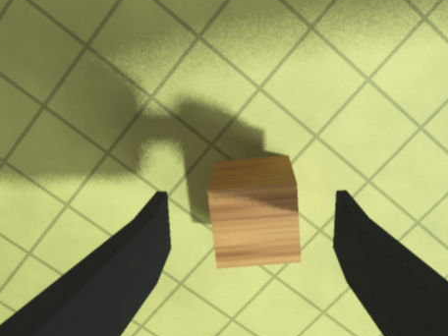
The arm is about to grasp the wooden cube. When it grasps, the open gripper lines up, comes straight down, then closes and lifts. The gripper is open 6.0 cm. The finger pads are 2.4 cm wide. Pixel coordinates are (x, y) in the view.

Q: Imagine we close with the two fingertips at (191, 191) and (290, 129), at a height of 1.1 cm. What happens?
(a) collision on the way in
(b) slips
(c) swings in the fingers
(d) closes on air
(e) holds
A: b
